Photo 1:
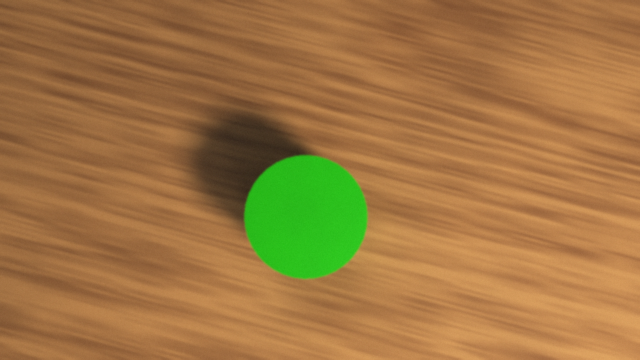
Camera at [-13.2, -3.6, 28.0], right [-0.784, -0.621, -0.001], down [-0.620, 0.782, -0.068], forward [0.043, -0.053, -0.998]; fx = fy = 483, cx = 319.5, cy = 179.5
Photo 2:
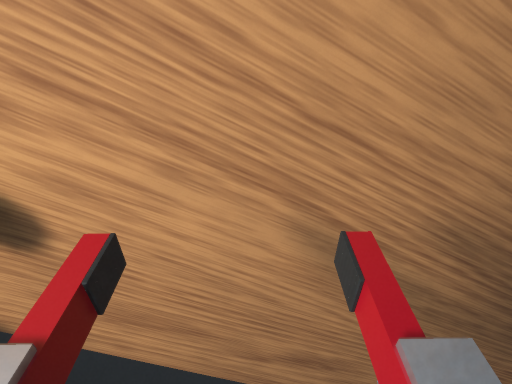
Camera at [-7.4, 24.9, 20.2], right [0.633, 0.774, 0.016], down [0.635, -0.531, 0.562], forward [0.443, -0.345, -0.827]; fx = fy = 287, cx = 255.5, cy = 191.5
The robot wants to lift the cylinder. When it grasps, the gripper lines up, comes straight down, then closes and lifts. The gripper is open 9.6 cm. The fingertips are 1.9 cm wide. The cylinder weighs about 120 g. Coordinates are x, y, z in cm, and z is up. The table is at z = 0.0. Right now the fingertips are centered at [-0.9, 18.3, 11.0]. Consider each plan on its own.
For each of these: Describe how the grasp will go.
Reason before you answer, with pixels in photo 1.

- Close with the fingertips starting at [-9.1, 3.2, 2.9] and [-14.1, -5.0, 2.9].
Open fingertips: [174, 265] and [350, 202]
Their height above the table: 2.9 cm
Way in: a finger hits the cylinder at [353, 201].
Answer: A finger hits the cylinder on the way in.

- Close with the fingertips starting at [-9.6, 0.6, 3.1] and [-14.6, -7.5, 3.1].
Open fingertips: [213, 233] and [389, 169]
Their height above the table: 3.1 cm
Way in: clear.
The fingers overlap it by 1.7 cm from their tips.
Width at the pads: 5.8 cm
Once gripped, the pads press on it head-on.
Weight: about 120 g
Center of mass: [307, 216], 0.8 cm horizontally from the middle of where it's gripped
The pads can hold that.
Answer: It's held firmly, and lifts cleanly.

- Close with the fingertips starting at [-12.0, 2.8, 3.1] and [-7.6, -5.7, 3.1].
Open fingertips: [222, 297] and [261, 114]
Their height above the table: 3.1 cm
Way in: clear.
The fingers overlap it by 1.7 cm from their tips.
They meet a corner or a slope.
That's too steep for friction to hold.
Answer: It slips out as the fingers close.

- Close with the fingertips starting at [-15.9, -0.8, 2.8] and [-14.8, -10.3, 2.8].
Open fingertips: [327, 288] and [422, 131]
Their height above the table: 2.8 cm
Way in: clear.
The fingers overlap it by 2.1 cm from their tips.
They only catch its edge, so the first finger pushes it aside.
Answer: A finger catches its edge, and pushes it aside.

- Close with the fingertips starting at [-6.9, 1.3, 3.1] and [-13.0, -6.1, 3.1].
Open fingertips: [164, 211] and [346, 171]
Their height above the table: 3.1 cm
Way in: a finger hits the cylinder at [353, 184].
Answer: A finger hits the cylinder on the way in.

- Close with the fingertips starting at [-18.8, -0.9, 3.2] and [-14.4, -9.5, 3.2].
Open fingertips: [374, 323] and [409, 137]
Their height above the table: 3.2 cm
Way in: clear.
Between the pads: nothing. They close 0.5 cm to the side of it.
Answer: The fingers miss it, and close on air.
